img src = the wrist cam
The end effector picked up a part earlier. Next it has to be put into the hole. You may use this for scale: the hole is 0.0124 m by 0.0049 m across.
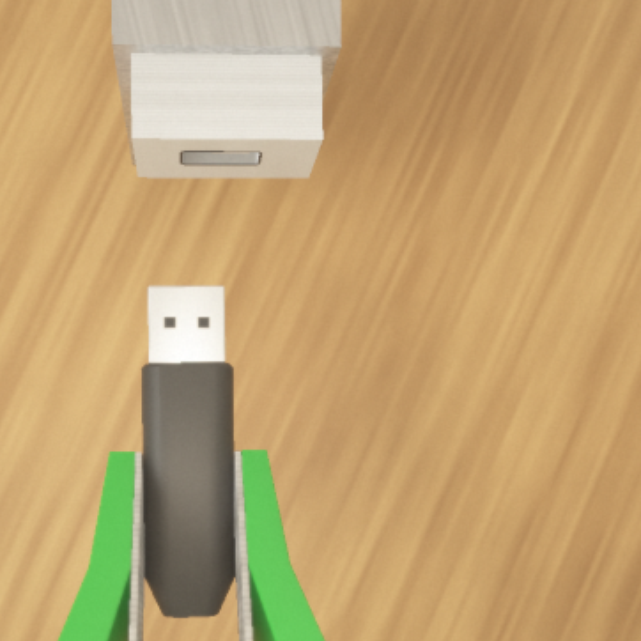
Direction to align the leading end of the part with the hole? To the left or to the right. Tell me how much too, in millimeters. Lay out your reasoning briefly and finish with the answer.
Tip at (186, 288), hole at (220, 158)
Gap along the axis ≈ 22.3 mm
Pushed straight in, it lands at (184, 148)
Its miss has a component of 35.8 px to the left
Scale that way ≈ 6.21 px/mm
Offset = 35.8 / 6.21 = 5.8 mm
=> right, 5.8 mm
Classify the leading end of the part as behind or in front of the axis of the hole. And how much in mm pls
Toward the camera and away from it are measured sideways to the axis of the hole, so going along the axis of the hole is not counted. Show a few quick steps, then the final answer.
Tip at (186, 288), hole at (220, 158)
Gap along the axis ≈ 22.3 mm
Pushed straight in, it lands at (184, 148)
Its miss has a component of 9.6 px toward the viewer
Scale that way ≈ 2.5 px/mm
Offset = 9.6 / 2.5 = 3.8 mm
=> in front, 3.8 mm
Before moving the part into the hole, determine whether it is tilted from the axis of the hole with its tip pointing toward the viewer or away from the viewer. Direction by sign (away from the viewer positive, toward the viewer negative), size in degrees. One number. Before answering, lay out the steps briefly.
If it were straight, the part would be seen about 76° from end-on
It's seen about 80° from end-on
Its rear end leans 80 - 76 = 4° away from the viewer, so its tip points toward the viewer
=> -4
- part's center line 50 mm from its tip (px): (190, 601)
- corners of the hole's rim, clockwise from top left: (182, 151), (259, 152), (257, 164), (182, 163)
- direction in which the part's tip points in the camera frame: [-0.01, -1.00, -0.05]
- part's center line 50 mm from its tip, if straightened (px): (190, 605)
